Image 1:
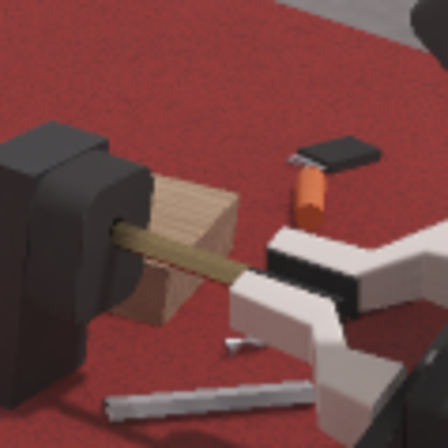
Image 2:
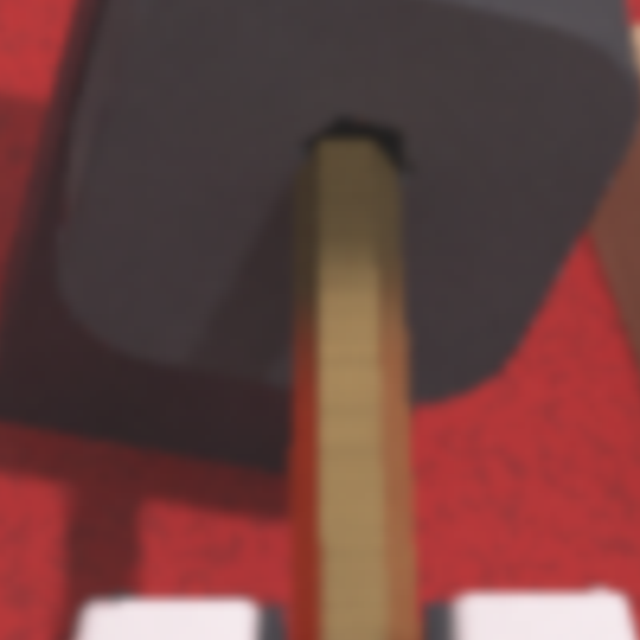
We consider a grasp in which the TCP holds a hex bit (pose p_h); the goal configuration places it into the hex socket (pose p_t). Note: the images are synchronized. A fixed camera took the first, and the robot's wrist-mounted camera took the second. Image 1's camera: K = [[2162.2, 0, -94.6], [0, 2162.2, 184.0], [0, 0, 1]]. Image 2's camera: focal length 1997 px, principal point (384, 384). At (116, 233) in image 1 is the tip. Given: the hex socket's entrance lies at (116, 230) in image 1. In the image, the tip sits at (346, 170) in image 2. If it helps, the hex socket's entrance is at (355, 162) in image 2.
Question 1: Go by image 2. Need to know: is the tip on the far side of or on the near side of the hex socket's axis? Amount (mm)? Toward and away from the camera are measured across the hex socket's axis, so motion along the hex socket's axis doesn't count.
1 mm to the far side
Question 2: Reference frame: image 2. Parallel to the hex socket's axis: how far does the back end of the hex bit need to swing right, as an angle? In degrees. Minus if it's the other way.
0
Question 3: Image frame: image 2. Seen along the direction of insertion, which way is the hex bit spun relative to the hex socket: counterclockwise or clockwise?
It's spun counterclockwise.
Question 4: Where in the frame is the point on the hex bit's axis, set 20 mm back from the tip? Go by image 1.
(184, 257)
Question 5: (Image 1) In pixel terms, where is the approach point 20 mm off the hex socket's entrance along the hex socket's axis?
(185, 254)
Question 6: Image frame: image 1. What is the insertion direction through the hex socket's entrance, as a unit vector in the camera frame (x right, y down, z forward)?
[-0.80, -0.28, 0.54]
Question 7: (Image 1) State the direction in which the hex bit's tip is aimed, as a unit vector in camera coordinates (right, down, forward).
[-0.80, -0.28, 0.54]
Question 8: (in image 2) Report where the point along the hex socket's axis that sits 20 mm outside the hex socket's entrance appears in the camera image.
(360, 388)
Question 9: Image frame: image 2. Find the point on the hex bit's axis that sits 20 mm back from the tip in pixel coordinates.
(350, 396)
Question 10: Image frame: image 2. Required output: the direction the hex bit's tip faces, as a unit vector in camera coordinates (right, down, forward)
[-0.03, -0.74, 0.67]
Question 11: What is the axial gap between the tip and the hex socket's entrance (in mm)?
0
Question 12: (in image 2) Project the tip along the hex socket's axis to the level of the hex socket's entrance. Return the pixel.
(346, 169)
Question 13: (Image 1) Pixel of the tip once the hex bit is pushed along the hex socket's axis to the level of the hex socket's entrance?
(115, 233)
